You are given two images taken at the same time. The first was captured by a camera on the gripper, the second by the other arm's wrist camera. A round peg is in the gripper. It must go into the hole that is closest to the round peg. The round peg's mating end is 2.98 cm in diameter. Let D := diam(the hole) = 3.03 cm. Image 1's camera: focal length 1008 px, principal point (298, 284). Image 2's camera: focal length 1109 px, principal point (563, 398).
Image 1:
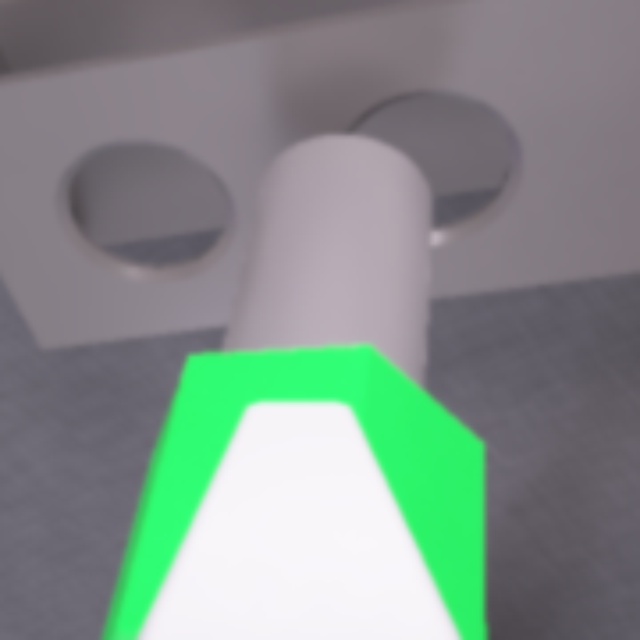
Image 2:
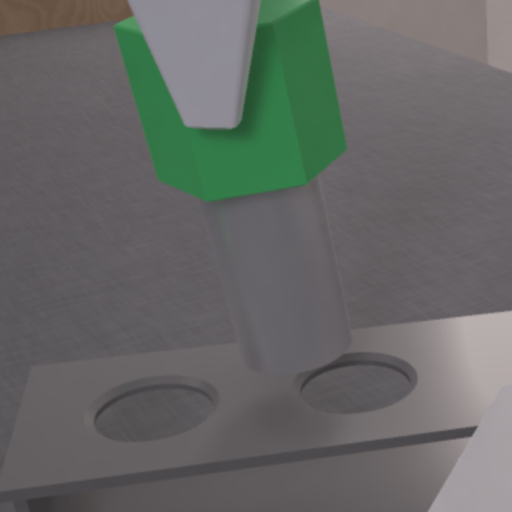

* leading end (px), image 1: (345, 205)
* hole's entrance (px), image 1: (426, 172)
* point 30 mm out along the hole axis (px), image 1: (437, 285)
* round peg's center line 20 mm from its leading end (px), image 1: (334, 286)
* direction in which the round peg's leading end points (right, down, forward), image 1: [0.12, -0.69, 0.71]
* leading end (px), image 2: (297, 346)
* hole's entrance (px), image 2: (355, 381)
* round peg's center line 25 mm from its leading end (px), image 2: (277, 262)
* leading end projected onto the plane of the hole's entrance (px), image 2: (302, 381)
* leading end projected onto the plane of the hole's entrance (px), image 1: (345, 167)

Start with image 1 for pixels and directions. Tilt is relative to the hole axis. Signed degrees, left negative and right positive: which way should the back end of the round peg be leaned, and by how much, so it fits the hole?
+5°

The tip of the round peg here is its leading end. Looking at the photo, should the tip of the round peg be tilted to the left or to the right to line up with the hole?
To the left.

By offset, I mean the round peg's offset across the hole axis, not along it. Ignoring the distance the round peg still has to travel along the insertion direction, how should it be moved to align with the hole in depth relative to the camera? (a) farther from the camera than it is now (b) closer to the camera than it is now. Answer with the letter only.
a

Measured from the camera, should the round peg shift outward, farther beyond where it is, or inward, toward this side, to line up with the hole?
Outward
